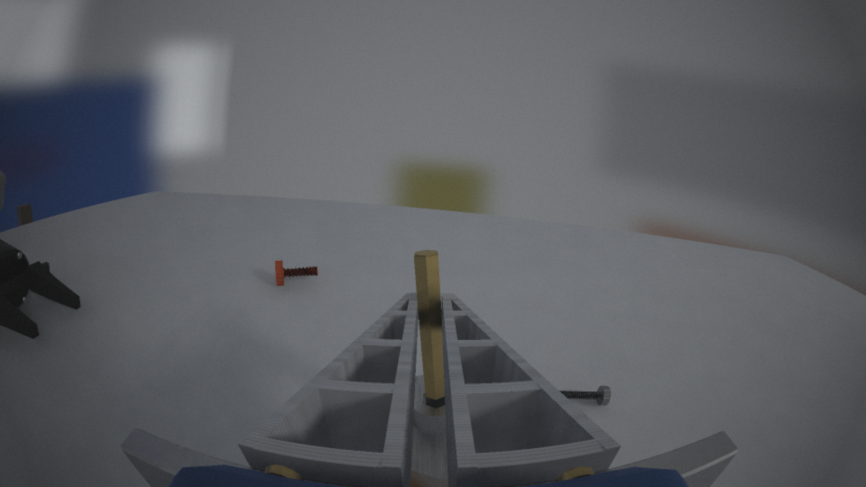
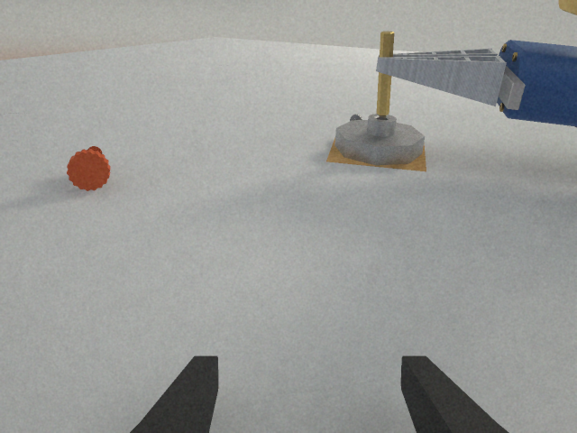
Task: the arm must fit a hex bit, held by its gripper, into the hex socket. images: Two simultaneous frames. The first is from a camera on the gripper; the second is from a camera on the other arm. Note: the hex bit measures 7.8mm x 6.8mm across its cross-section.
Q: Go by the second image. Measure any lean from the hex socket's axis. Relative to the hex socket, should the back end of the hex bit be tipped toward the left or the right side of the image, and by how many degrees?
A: Toward the right side, 3 degrees
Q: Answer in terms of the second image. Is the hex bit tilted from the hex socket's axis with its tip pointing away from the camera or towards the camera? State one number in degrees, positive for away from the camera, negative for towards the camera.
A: +2
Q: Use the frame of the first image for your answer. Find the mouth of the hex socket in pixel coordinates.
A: (436, 398)
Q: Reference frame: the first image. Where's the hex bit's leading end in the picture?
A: (435, 393)
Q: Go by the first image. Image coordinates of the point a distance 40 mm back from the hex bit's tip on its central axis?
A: (428, 283)
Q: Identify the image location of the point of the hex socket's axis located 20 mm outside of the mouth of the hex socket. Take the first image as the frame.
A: (434, 351)
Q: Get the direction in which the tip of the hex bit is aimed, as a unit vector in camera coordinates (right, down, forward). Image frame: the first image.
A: [0.06, 0.97, 0.22]
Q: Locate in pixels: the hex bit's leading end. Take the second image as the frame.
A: (382, 114)
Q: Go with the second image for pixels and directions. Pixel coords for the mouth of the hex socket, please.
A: (382, 117)
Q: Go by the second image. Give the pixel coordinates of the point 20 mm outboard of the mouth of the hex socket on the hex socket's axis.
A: (386, 85)
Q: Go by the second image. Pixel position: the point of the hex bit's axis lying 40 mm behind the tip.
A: (386, 48)
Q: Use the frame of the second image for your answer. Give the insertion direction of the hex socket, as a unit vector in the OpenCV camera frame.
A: [-0.03, 0.89, 0.46]
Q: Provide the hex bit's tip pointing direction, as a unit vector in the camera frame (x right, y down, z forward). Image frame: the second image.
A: [0.03, 0.87, 0.48]
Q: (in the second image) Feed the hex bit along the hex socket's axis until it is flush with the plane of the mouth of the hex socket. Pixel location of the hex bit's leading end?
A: (382, 117)
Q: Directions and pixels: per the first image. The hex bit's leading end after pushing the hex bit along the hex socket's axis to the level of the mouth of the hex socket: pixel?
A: (435, 398)
